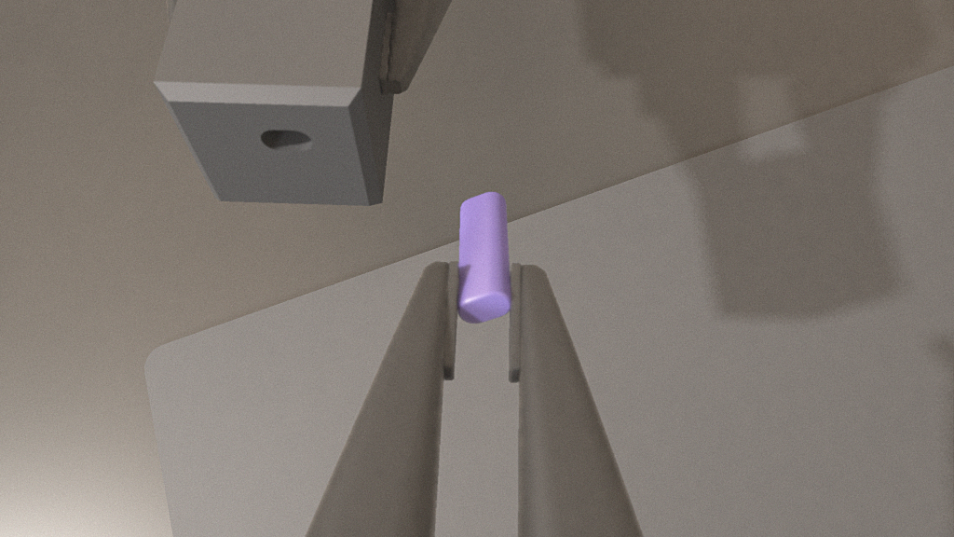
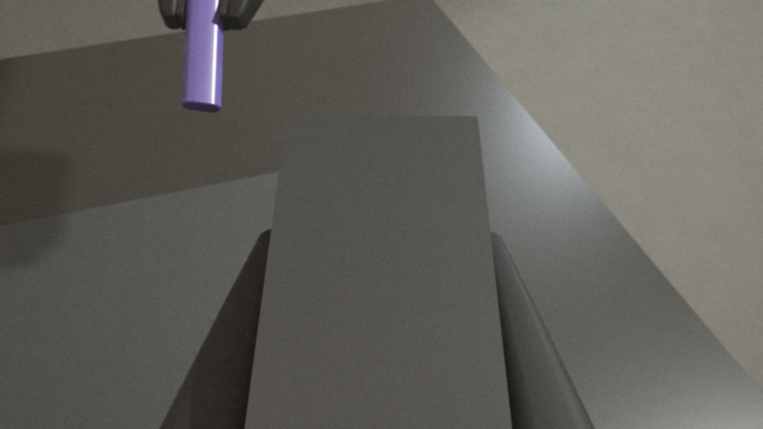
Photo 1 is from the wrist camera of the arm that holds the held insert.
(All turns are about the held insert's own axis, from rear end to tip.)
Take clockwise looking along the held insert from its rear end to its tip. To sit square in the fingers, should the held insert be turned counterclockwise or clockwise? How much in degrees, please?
24 deg clockwise

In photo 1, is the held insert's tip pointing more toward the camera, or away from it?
away

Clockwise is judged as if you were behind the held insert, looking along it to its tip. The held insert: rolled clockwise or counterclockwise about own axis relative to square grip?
counterclockwise

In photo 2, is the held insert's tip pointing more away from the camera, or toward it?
toward

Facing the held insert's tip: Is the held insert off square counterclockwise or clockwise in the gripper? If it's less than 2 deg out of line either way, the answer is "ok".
clockwise
